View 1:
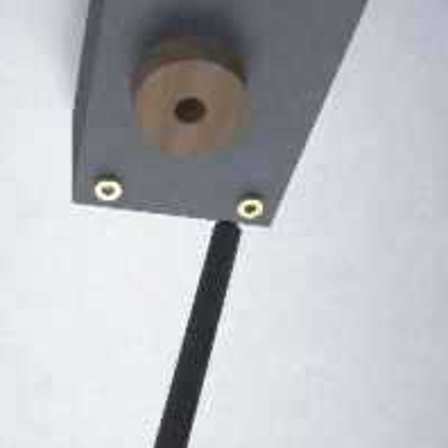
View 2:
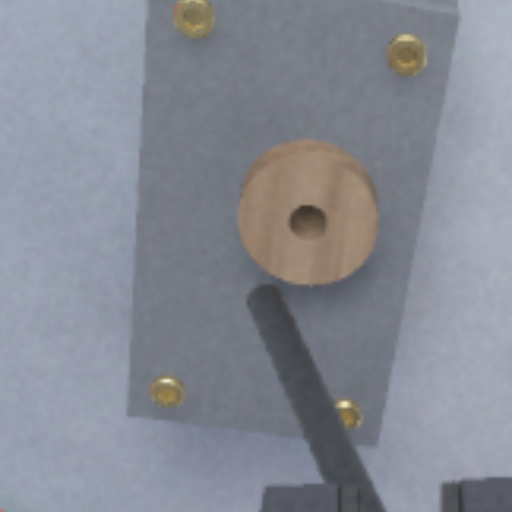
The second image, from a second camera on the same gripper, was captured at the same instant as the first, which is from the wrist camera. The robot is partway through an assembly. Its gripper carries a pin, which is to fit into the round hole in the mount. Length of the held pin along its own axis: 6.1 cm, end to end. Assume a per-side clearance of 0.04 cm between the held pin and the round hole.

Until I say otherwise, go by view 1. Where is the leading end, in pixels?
(228, 227)
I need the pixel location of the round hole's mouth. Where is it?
(190, 111)
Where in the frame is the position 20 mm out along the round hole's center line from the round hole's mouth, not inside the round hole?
(198, 213)
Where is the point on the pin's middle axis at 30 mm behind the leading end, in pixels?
(182, 402)
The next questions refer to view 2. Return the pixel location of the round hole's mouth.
(308, 222)
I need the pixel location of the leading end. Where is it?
(264, 298)
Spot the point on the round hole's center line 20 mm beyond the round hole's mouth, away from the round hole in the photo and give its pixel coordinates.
(302, 300)
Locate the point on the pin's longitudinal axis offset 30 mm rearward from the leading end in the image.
(331, 446)
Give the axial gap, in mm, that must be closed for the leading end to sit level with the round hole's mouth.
21.5 mm
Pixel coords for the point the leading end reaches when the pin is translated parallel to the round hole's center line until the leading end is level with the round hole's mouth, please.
(274, 214)
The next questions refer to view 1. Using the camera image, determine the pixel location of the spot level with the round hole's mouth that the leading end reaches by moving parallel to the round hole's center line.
(217, 117)
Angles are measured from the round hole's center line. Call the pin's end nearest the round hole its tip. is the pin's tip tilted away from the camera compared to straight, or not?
yes
